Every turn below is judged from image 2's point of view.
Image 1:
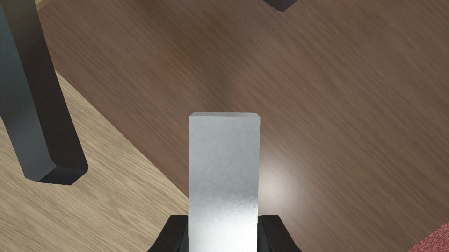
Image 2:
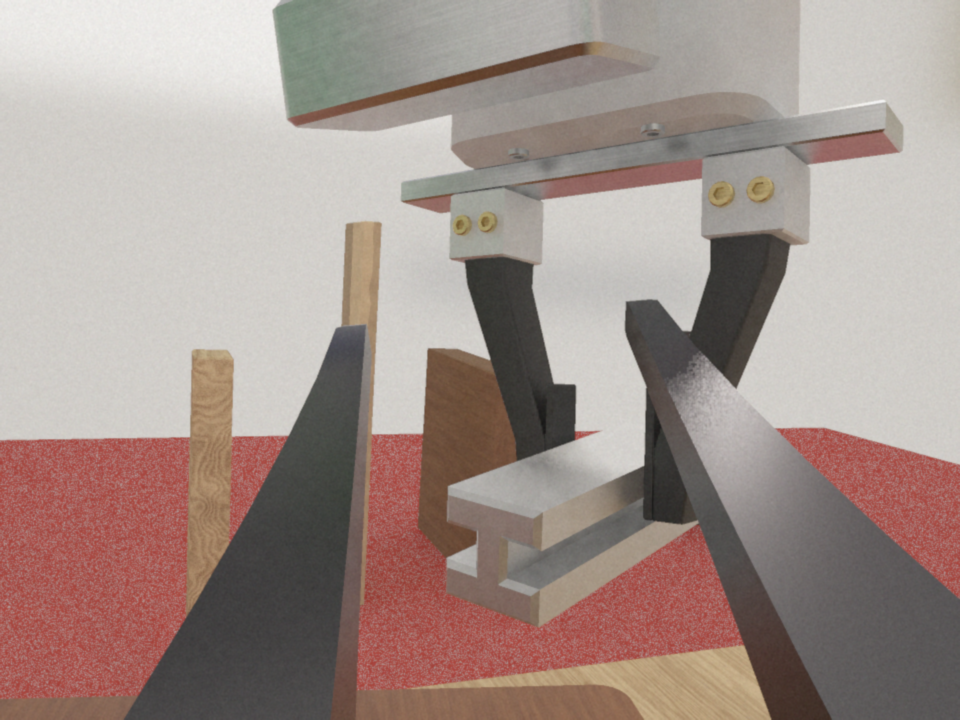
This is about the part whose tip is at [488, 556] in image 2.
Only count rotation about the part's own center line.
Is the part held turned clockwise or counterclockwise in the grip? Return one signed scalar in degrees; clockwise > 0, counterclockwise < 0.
6.4
